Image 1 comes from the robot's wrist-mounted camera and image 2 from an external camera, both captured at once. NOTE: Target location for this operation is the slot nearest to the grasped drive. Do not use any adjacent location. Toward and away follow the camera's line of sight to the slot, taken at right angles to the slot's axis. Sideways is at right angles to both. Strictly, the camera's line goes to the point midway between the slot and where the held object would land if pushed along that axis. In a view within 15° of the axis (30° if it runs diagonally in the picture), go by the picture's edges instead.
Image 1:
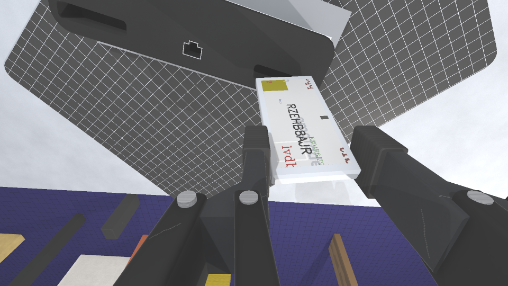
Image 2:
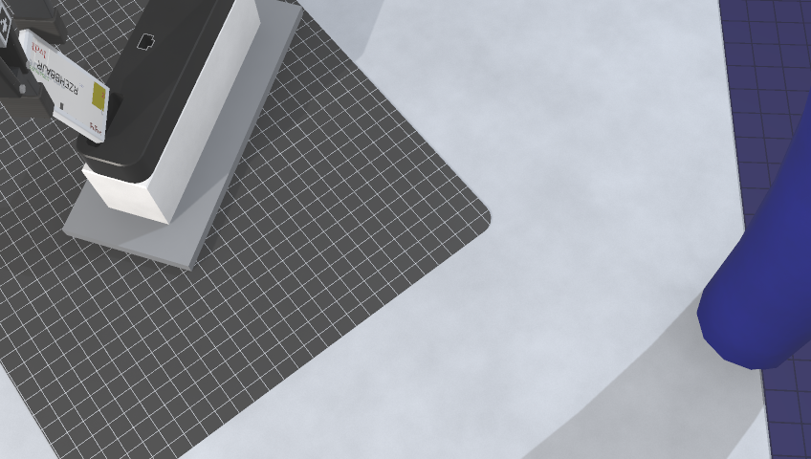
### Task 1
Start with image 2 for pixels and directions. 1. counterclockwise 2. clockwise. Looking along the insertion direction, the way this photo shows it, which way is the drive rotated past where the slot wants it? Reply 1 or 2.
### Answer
1
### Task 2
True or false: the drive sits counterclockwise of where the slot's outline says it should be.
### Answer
True.
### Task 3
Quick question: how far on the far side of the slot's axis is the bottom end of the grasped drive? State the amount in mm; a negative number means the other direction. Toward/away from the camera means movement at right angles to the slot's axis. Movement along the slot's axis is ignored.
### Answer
-1.1
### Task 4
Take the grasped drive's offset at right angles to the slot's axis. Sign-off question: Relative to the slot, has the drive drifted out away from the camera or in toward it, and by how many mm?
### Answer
In toward the camera, 1.1 mm
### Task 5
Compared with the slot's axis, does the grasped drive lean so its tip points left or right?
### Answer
right
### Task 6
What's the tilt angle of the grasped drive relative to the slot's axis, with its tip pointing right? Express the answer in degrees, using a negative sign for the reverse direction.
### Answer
17
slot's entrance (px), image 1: [281, 79]
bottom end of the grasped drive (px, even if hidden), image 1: [283, 80]
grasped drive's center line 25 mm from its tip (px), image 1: [290, 101]
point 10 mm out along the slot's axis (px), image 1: [282, 83]
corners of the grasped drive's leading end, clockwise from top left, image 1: [257, 78], [309, 76], [308, 82], [256, 84]
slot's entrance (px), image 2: [105, 119]
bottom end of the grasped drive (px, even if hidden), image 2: [103, 116]
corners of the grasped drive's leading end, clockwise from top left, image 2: [103, 91], [109, 90], [104, 141], [98, 142]
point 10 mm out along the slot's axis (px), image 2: [100, 111]
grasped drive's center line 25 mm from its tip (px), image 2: [80, 100]
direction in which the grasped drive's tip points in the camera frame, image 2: [0.30, 0.29, 0.91]
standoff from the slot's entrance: 5.6 mm
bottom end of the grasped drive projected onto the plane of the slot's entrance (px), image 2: [106, 120]
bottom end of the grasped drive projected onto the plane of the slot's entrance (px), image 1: [282, 78]
